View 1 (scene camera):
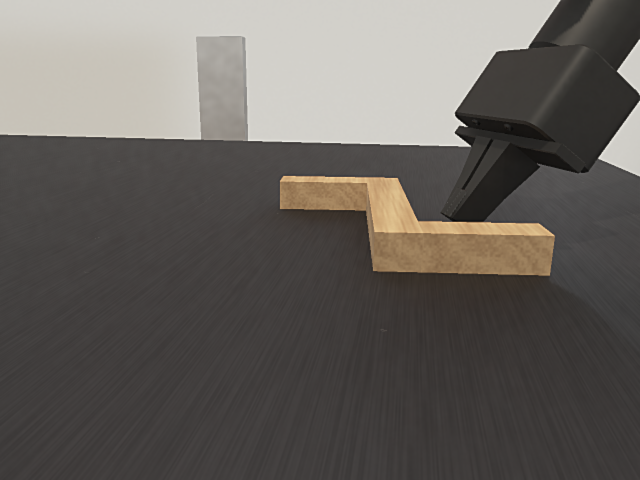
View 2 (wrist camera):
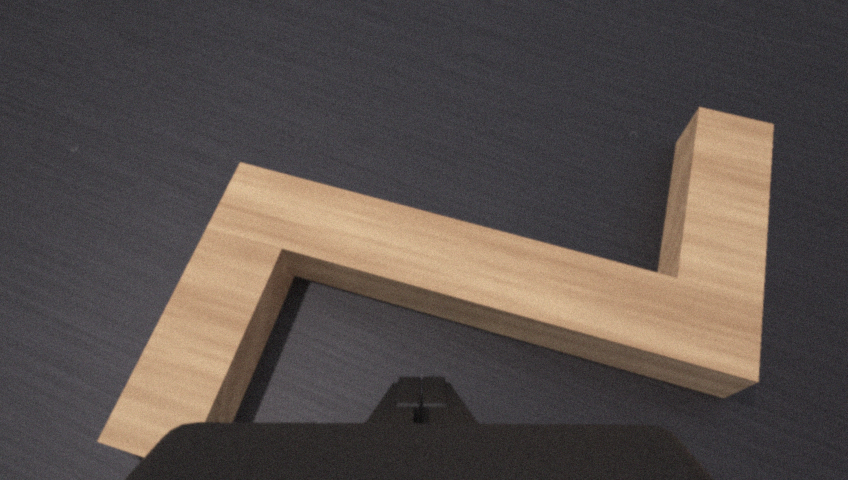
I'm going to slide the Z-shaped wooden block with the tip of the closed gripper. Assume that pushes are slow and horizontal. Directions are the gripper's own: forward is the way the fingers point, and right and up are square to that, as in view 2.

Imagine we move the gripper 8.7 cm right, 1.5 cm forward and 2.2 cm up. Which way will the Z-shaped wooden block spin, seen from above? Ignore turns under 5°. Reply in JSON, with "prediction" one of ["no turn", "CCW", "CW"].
{"prediction": "CCW"}
